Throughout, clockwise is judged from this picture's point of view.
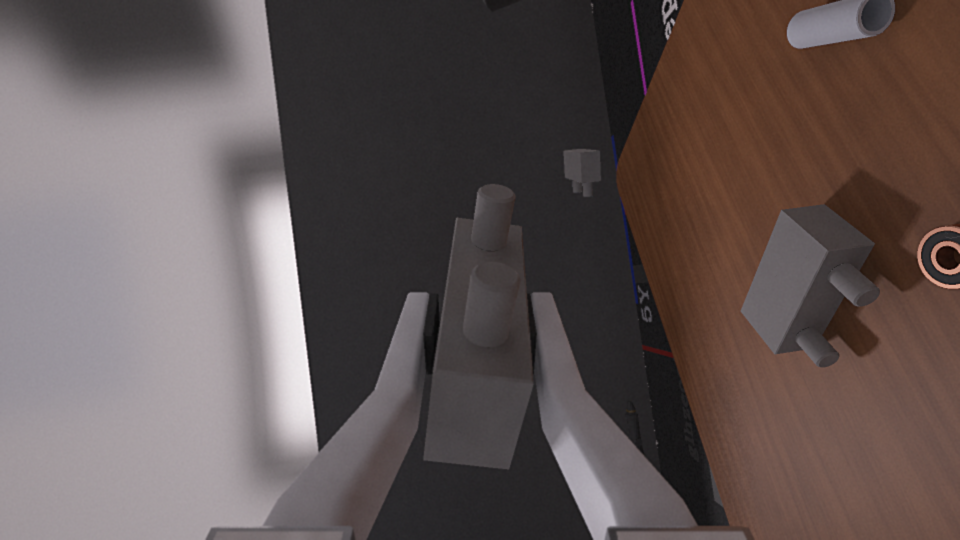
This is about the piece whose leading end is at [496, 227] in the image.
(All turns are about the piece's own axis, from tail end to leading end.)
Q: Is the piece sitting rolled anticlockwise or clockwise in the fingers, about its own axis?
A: clockwise
